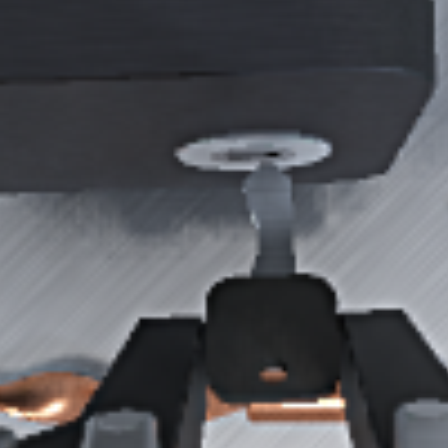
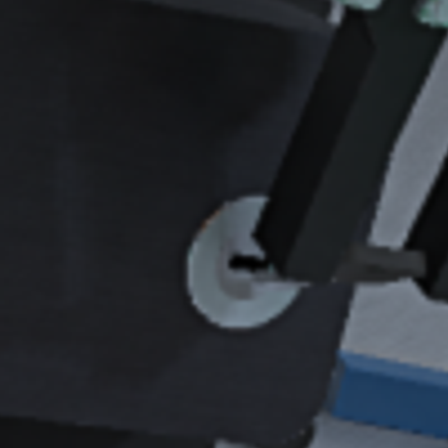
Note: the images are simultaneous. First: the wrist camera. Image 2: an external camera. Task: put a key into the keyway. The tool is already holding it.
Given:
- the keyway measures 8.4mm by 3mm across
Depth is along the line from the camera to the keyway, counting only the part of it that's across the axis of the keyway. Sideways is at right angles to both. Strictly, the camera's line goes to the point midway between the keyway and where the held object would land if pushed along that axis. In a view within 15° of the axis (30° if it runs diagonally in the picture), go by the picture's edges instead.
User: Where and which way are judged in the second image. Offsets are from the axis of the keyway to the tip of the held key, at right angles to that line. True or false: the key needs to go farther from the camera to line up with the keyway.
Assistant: False
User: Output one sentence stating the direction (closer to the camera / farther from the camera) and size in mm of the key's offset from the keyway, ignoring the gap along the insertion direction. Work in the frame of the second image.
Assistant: The key is 3 mm farther from the camera.
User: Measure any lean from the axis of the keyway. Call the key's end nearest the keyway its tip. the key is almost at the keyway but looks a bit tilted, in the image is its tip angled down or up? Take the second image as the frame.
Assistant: its tip is angled down.
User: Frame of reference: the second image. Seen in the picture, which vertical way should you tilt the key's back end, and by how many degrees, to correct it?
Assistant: Down, 22°
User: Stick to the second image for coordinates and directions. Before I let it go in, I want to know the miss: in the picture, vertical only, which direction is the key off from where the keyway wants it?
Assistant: Down
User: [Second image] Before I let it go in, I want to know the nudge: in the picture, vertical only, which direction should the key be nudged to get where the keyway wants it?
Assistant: Up
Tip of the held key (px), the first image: (266, 167)
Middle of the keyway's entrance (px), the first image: (253, 155)
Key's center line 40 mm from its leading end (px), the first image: (274, 399)
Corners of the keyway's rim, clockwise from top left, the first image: (226, 154), (280, 152), (280, 156), (227, 158)
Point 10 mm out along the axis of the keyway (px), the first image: (255, 218)
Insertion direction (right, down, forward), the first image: [-0.03, -1.00, 0.05]
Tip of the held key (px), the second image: (258, 283)
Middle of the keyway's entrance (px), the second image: (249, 263)
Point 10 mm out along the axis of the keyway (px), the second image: (277, 280)
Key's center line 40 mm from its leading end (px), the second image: (388, 256)
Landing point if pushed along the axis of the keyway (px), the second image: (254, 281)
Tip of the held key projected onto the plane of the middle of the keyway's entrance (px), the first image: (266, 158)
